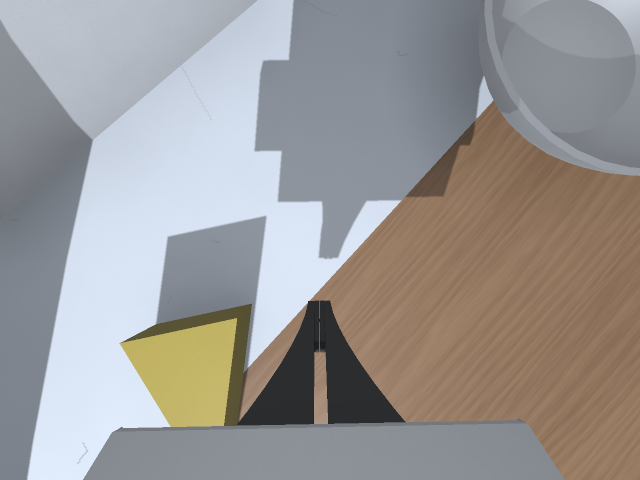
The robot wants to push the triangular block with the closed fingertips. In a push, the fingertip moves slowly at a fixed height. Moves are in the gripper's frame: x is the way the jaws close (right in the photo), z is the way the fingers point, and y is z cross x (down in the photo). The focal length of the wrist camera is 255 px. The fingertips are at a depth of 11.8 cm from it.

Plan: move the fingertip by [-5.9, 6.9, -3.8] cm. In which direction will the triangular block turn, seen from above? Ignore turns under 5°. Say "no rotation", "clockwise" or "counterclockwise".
clockwise

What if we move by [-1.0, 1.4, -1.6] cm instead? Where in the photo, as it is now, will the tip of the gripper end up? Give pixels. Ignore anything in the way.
[296, 355]
